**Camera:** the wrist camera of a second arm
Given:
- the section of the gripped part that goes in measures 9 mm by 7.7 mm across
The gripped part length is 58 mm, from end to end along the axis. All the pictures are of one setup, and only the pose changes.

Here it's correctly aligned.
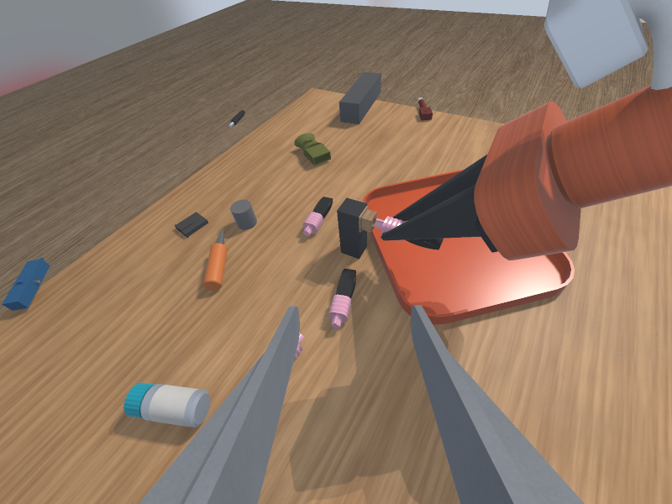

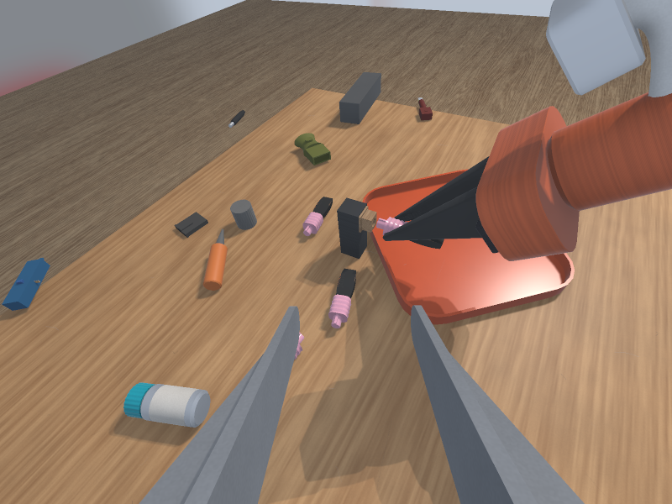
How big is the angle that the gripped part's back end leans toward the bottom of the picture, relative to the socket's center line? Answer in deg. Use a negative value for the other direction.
0.2
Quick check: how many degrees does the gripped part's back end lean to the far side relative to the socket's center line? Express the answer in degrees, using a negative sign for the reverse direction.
0.6
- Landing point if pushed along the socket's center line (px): (375, 222)
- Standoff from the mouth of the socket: 2.4 mm

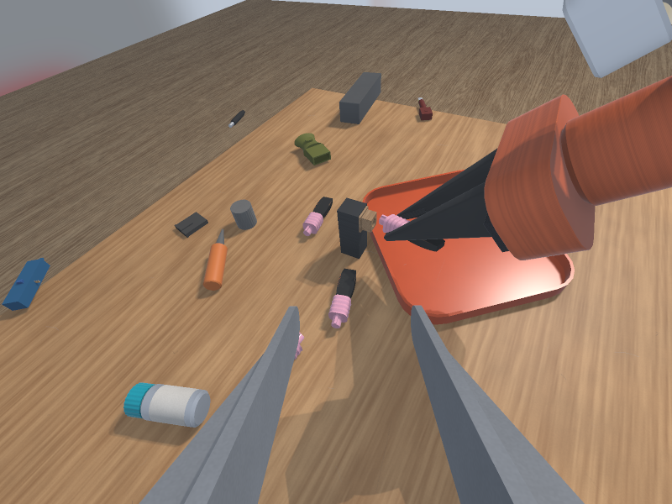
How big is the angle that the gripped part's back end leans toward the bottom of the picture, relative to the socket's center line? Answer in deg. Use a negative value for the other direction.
6.1
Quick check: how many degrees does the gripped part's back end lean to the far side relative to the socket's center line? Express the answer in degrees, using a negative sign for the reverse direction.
-17.2
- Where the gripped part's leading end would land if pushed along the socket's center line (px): (374, 217)
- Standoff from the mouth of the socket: 6.4 mm

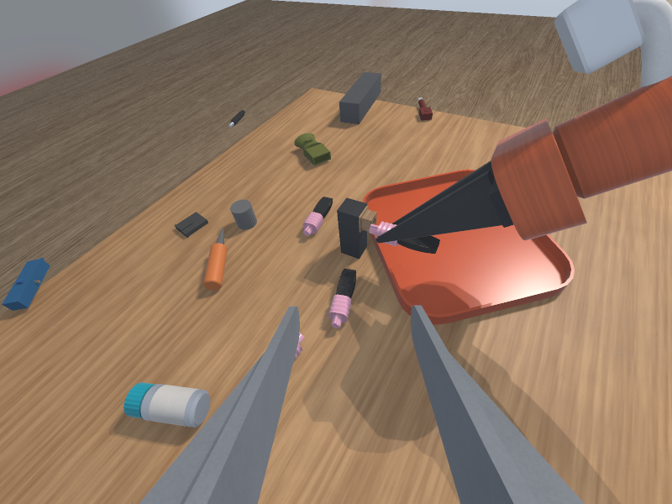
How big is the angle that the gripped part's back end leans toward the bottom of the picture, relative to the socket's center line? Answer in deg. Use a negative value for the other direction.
-2.5
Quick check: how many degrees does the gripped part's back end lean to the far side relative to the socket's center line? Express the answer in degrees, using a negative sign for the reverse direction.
-1.3
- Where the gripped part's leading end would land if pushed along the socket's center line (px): (370, 228)
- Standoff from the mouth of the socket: 0.8 mm

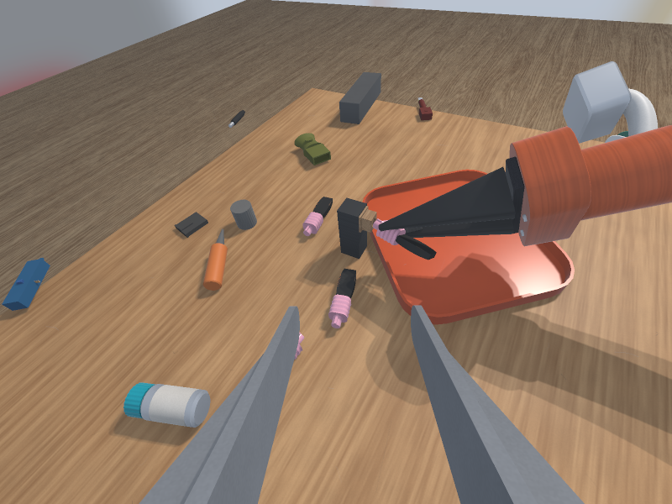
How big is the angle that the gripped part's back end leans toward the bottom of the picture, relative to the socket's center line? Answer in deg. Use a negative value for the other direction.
10.8
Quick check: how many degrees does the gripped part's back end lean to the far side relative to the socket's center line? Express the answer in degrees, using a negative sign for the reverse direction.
-12.4
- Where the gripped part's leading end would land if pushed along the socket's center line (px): (373, 223)
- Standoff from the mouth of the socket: 2.0 mm

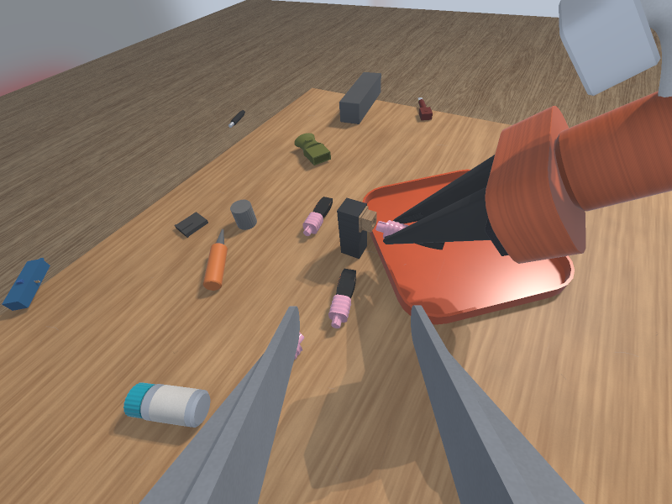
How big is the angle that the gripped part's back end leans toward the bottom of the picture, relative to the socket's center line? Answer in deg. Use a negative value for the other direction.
-1.3
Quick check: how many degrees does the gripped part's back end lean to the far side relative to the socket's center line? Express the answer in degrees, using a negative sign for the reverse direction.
3.0
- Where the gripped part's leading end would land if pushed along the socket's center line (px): (373, 224)
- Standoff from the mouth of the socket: 4.2 mm

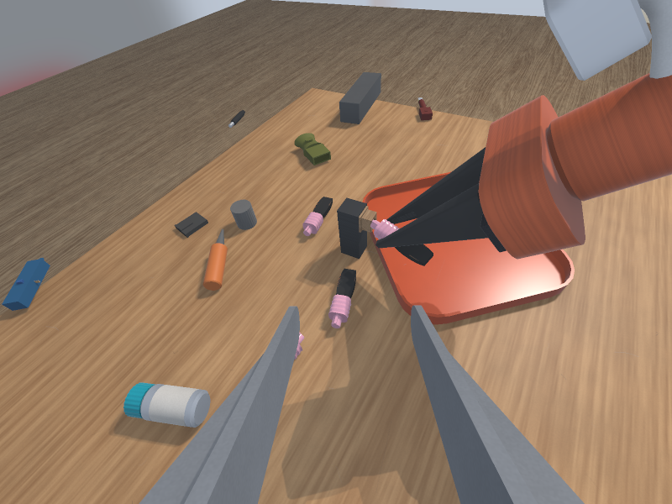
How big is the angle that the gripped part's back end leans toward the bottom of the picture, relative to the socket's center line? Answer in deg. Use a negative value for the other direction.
14.0
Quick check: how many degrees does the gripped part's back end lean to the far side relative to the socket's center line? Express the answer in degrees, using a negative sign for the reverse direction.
-12.5
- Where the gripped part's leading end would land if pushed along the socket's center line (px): (371, 223)
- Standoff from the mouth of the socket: 1.3 mm

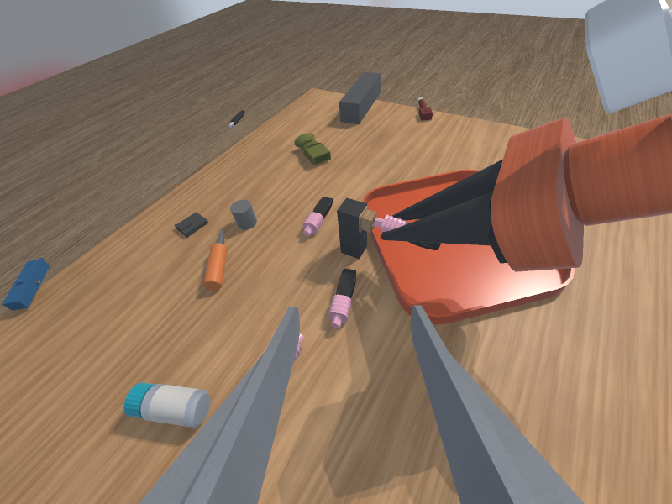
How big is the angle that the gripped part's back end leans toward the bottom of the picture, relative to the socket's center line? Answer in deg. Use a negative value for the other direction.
1.7
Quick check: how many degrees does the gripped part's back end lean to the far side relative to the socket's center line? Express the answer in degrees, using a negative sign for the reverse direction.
-0.3
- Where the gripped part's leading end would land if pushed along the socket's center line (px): (374, 220)
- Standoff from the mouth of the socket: 1.6 mm
